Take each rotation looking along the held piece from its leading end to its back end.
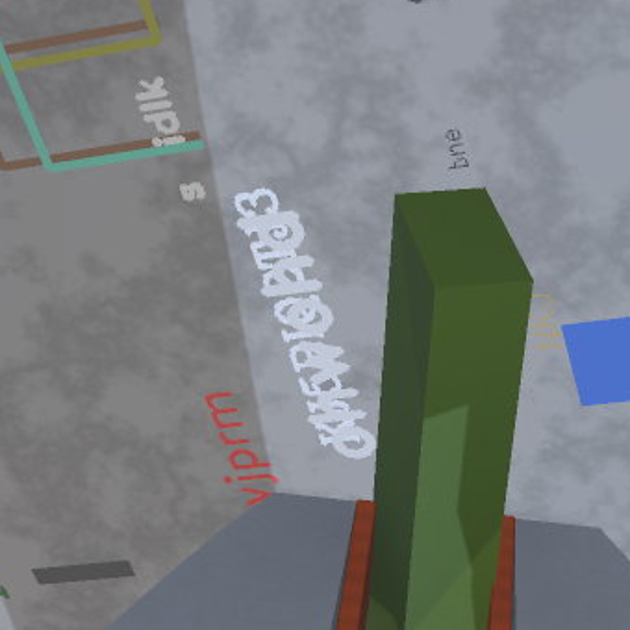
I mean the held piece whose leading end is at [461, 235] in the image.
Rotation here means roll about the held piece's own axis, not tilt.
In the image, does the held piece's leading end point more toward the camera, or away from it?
Toward
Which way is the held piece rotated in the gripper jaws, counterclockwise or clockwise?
Counterclockwise
